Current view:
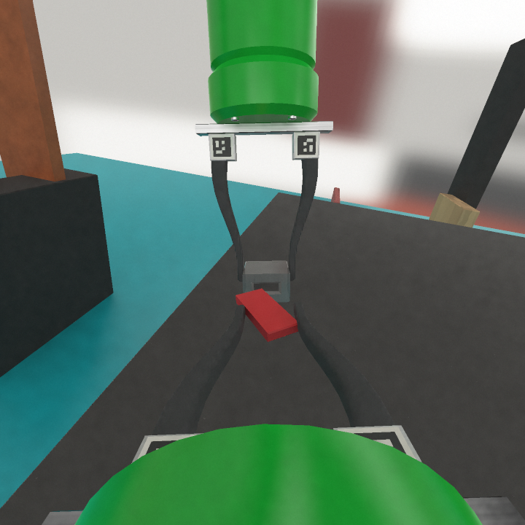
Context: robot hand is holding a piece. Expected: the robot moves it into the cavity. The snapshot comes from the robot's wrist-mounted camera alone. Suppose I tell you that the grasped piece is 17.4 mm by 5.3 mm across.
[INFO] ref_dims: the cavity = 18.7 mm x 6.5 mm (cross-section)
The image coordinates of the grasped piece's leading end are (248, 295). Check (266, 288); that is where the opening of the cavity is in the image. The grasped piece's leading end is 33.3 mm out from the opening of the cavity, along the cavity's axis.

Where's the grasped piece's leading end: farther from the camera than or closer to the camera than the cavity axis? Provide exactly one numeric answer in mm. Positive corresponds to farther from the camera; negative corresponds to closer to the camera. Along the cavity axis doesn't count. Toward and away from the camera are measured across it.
-9

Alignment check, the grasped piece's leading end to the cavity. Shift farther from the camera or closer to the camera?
farther

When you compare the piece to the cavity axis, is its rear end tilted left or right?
right

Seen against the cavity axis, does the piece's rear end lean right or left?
right

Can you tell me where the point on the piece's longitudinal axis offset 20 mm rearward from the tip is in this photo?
(262, 309)

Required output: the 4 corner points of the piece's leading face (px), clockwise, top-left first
(236, 295), (260, 289), (260, 294), (236, 301)

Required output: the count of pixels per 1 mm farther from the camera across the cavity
1.2

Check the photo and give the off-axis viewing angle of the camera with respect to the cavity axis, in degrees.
24

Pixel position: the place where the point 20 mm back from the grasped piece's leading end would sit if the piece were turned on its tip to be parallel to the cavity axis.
(246, 310)

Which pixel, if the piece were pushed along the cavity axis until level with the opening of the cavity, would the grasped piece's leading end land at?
(251, 275)

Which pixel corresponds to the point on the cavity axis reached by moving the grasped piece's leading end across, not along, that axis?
(266, 309)
